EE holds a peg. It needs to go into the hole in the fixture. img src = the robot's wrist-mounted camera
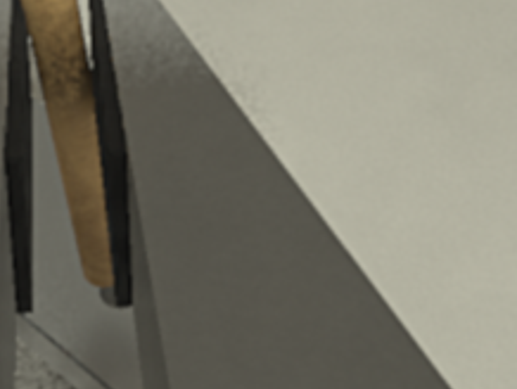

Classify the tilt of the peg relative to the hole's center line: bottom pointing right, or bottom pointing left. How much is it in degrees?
4° right

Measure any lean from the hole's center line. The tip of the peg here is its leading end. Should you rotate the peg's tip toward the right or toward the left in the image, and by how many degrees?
Toward the left, 4°

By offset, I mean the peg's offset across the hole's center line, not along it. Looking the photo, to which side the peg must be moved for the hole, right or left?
Right

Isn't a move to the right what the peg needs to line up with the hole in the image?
Yes

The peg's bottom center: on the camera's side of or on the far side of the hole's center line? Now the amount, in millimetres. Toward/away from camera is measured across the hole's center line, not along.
3.1 mm to the camera's side

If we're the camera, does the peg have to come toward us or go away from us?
away from us
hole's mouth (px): [121, 289]
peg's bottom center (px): [104, 268]
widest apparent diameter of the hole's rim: 45 px
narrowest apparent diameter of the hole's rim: 38 px
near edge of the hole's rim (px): [122, 308]
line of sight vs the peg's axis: 36°
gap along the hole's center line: 9.2 mm
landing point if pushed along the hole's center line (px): [108, 310]
